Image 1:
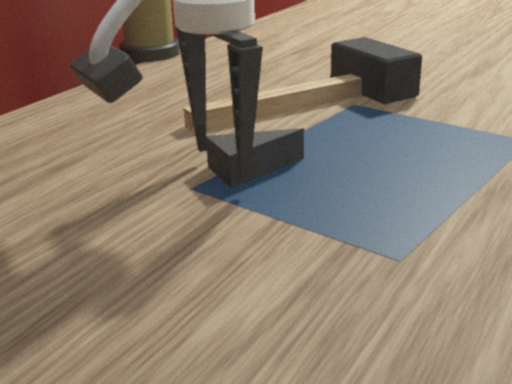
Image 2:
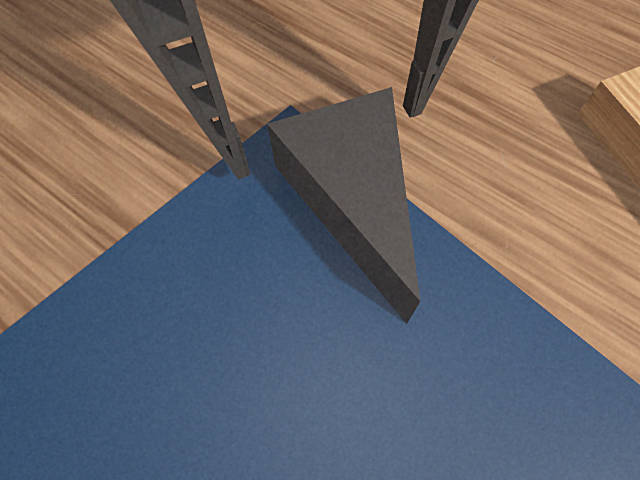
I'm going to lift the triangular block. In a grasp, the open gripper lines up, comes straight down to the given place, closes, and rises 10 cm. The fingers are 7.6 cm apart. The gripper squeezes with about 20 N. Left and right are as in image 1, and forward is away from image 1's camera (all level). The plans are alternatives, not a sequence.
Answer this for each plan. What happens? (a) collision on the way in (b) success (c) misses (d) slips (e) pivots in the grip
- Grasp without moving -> b
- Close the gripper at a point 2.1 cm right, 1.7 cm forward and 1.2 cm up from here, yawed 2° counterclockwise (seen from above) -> b
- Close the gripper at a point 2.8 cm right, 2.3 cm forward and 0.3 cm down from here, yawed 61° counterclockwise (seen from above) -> a
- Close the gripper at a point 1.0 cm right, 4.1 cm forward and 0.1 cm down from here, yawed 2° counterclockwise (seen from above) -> a
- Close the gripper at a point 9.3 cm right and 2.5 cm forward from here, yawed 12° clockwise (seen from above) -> c
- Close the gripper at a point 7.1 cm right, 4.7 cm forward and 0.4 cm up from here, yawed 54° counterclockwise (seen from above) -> c
